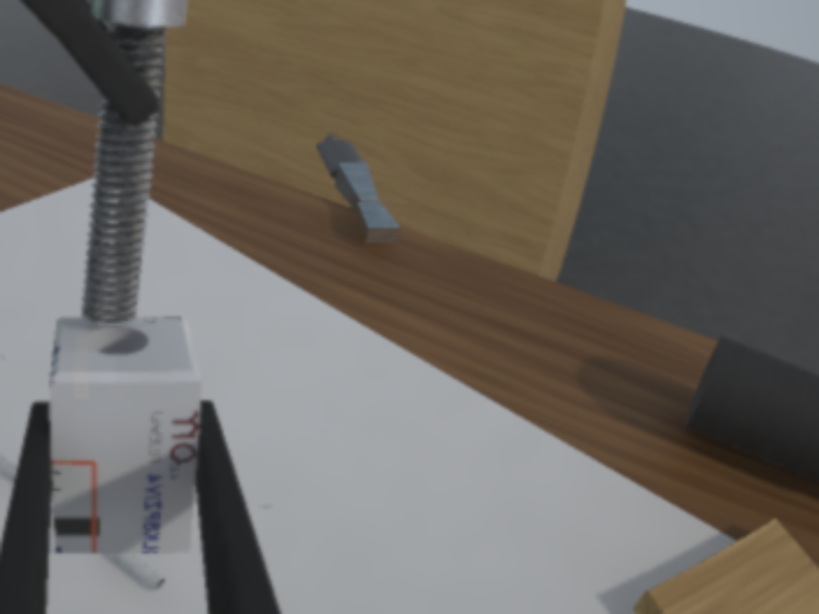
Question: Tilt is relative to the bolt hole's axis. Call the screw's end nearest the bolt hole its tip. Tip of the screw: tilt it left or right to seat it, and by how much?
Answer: Right by 5°
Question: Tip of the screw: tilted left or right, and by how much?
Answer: Left by 5°
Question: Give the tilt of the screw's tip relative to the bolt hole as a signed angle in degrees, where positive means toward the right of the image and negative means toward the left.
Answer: -5°
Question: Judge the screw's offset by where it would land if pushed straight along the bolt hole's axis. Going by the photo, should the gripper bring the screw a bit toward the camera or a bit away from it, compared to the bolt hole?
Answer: A bit toward the camera, 4.9 mm.
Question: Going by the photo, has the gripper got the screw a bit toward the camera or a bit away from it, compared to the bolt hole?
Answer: A bit away from the camera, 4.9 mm.
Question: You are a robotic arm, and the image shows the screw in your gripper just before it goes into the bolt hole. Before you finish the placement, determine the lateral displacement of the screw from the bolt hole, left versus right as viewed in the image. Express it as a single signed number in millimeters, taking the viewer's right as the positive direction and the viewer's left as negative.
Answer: -1.5 mm
